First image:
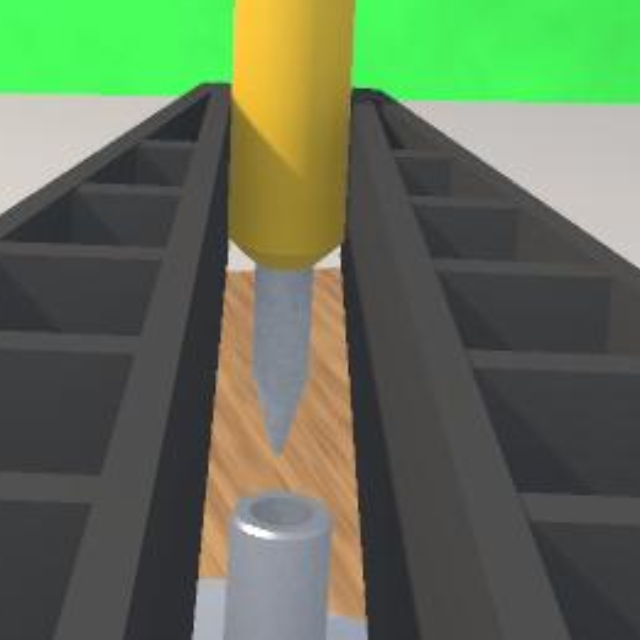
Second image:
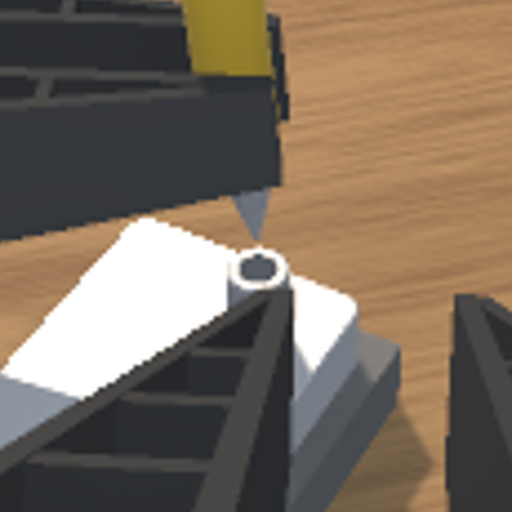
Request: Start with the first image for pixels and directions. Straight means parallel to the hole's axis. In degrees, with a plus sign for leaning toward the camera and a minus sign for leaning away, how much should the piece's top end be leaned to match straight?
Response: -4°
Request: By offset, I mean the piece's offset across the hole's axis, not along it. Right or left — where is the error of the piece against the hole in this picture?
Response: Left
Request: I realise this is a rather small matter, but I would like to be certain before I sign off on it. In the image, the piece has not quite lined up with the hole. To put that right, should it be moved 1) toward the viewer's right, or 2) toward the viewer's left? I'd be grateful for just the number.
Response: 1
